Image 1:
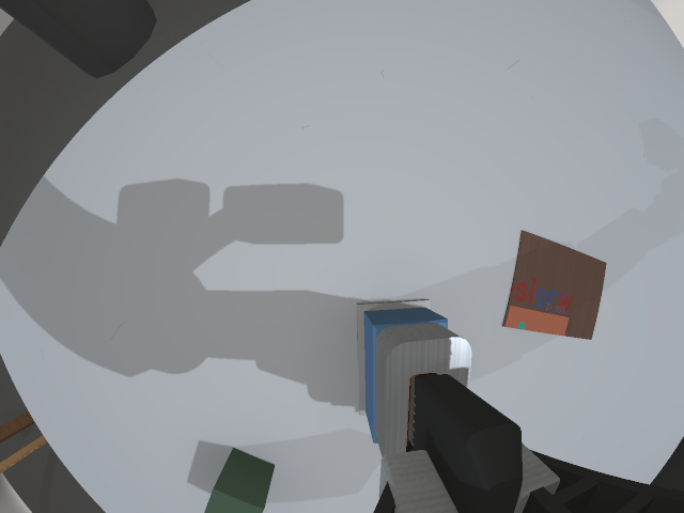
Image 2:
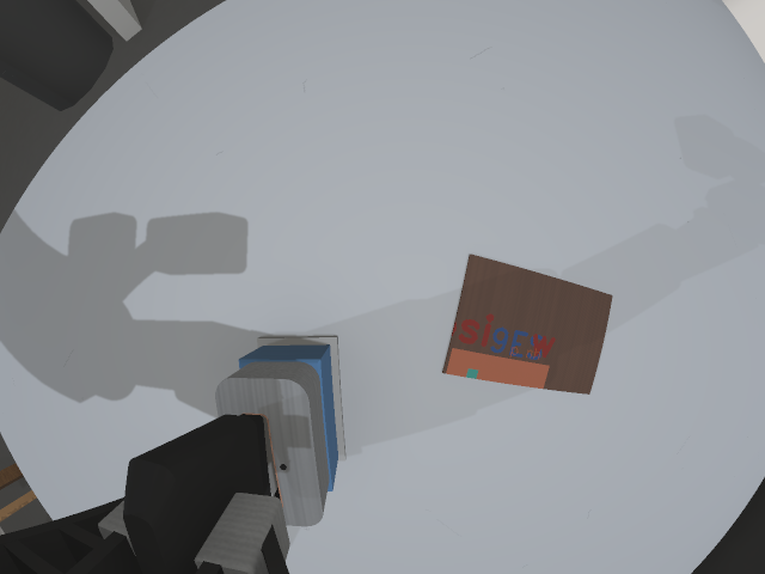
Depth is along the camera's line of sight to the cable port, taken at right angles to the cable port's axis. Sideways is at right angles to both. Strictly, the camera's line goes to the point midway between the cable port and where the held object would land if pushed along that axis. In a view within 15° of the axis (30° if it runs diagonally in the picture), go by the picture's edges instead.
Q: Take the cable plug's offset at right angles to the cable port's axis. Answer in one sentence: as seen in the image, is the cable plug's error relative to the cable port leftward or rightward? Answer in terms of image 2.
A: Its error is leftward.
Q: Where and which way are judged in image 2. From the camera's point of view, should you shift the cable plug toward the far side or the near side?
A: The far side
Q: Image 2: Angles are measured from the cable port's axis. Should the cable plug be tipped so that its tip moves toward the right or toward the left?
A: Its tip should move toward the left.
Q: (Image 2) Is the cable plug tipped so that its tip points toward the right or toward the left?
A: Its tip points toward the right.
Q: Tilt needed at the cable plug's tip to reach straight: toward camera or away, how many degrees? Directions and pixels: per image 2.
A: Toward, 4.7°
